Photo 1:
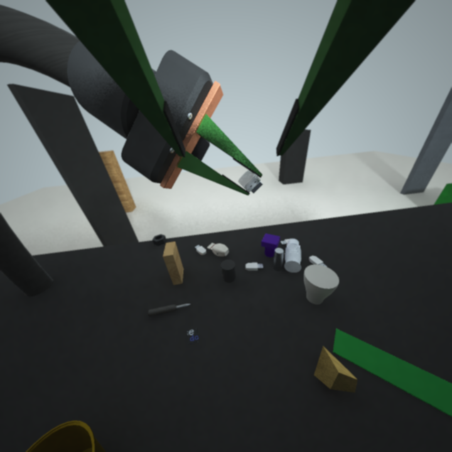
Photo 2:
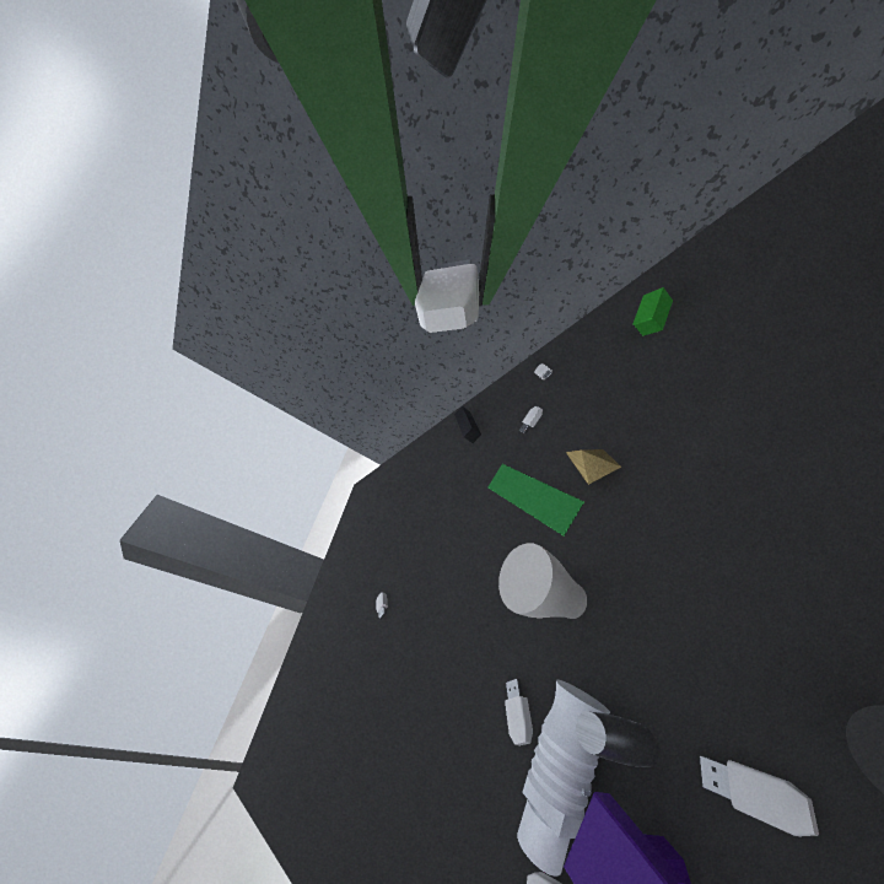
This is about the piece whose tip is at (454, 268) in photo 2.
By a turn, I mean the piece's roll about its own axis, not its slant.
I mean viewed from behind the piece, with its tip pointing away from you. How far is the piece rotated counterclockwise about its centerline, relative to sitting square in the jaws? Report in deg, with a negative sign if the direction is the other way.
9

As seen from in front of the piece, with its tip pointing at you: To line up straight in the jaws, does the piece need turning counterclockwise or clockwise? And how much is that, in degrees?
counterclockwise, 9°

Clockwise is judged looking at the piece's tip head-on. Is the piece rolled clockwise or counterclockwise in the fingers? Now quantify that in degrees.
clockwise, 9°
